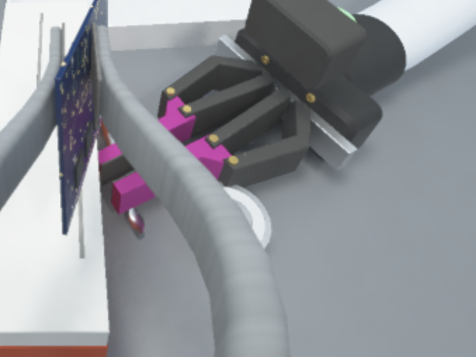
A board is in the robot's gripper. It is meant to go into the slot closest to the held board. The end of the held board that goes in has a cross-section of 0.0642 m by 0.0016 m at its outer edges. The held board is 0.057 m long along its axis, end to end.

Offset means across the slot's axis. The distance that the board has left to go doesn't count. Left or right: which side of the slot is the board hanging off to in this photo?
right
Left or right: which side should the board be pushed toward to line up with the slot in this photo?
left
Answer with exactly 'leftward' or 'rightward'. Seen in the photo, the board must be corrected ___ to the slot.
leftward
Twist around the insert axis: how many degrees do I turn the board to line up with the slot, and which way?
14.9°, counterclockwise
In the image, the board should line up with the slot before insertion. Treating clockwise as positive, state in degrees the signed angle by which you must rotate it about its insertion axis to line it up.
-14.9°
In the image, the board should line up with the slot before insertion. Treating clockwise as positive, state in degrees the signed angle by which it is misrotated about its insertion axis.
+14.9°
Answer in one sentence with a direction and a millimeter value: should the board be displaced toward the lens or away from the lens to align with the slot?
It should be displaced 10 mm away from the lens.
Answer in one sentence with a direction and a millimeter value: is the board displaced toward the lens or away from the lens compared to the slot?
It is displaced 10 mm toward the lens.
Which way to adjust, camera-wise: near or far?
Far.
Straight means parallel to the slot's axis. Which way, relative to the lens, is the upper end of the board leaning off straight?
Away from the lens
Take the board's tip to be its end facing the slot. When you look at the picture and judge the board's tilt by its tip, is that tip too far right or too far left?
The tip is too far right.
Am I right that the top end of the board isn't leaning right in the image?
Yes
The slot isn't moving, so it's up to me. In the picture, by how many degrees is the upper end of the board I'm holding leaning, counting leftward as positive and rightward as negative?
2.2°
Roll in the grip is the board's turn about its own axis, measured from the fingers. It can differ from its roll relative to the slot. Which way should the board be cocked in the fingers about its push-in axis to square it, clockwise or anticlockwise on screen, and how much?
anticlockwise, 15.2°
